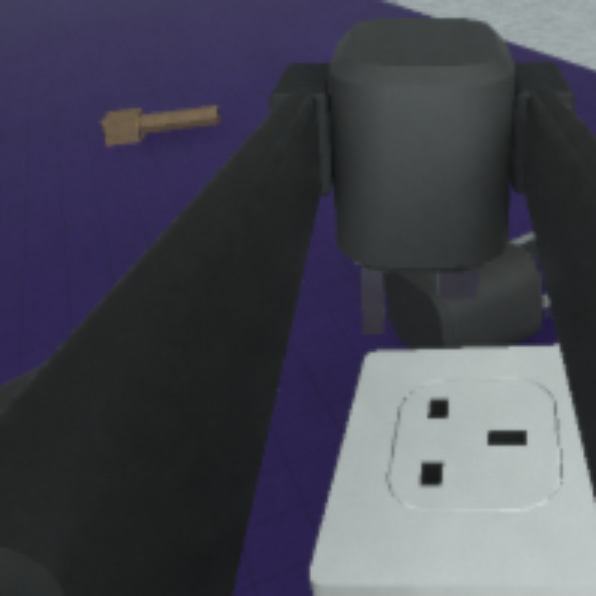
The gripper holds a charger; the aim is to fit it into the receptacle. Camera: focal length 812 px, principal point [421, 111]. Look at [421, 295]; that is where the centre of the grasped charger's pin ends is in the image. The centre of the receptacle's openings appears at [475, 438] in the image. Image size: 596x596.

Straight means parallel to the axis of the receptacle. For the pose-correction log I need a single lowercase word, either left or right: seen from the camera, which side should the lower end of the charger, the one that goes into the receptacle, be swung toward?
right

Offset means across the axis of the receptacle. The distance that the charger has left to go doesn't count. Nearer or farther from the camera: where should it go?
farther

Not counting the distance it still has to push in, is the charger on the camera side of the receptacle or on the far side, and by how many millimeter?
On the camera side, 7.4 mm.

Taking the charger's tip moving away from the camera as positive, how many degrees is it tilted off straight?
2°

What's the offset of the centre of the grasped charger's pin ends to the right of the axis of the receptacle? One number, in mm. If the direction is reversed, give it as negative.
-8.4
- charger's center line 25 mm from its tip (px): [422, 187]
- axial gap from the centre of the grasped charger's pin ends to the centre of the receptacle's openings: 43.8 mm
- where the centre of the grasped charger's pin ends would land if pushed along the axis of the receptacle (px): [441, 464]
